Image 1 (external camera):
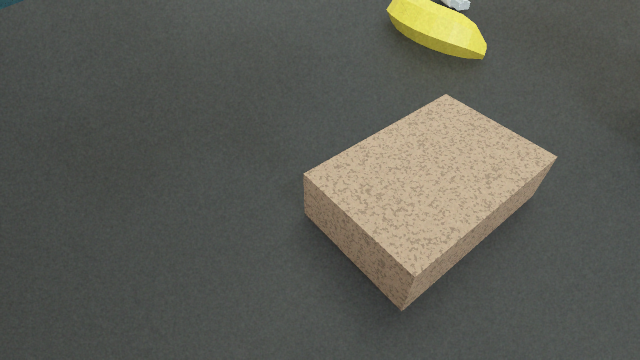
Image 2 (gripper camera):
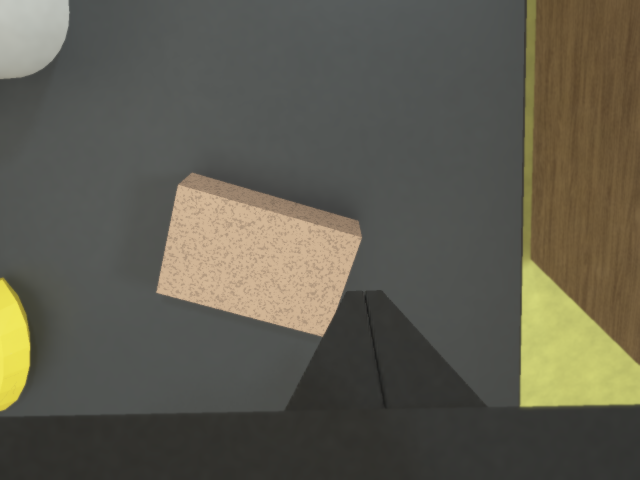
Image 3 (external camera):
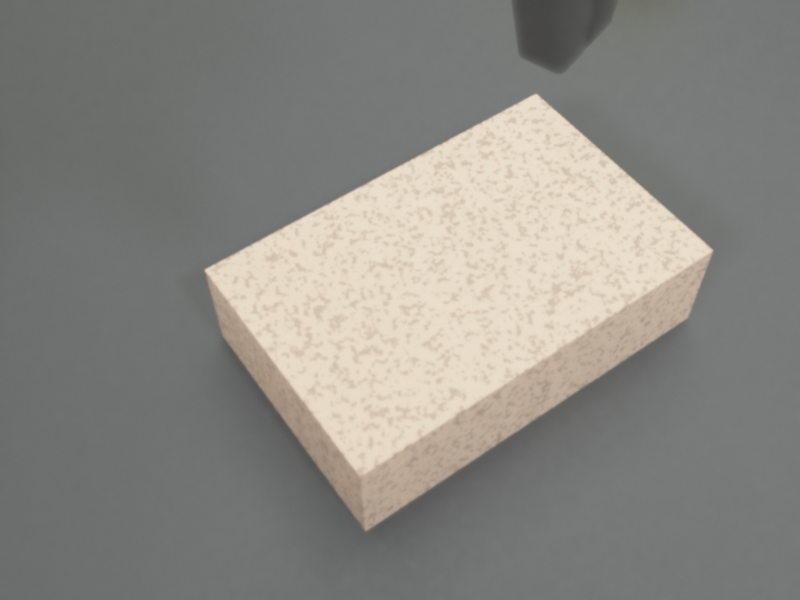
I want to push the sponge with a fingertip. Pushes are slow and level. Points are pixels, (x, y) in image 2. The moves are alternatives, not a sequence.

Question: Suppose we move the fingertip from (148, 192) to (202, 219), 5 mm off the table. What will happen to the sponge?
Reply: It slides along with almost no turn.

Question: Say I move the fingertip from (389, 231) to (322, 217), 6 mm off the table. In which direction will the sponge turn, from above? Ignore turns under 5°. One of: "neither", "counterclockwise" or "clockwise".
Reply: counterclockwise

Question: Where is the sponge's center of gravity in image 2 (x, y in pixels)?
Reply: (259, 255)

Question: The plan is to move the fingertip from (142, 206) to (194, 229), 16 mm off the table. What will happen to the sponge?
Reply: It slides along with almost no turn.

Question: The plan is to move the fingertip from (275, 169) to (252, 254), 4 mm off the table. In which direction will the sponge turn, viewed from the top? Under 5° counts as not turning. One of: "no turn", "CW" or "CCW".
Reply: CCW

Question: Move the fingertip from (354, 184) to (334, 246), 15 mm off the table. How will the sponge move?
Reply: It slides, and turns clockwise by about 15° (seen from above).

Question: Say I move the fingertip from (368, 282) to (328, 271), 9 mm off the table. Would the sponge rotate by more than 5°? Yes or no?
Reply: No

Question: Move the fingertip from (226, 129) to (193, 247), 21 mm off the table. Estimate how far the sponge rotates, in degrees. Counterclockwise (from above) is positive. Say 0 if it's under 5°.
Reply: 29

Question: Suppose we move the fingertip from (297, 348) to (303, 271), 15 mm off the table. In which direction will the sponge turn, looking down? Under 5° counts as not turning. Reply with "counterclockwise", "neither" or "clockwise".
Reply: counterclockwise

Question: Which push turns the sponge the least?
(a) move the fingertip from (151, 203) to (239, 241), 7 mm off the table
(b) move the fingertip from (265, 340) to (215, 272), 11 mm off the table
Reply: (a)

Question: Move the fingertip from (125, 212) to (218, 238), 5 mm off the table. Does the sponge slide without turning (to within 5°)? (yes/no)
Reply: yes
